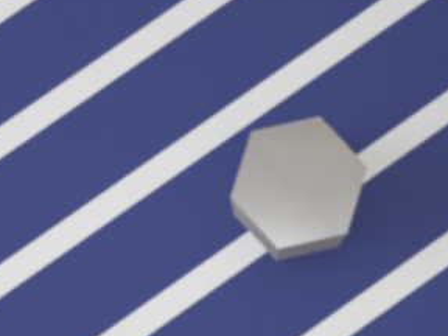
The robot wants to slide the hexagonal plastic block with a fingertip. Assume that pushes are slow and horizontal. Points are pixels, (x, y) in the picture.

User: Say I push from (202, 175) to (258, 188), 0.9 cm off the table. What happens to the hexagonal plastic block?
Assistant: It slides along with almost no turn.
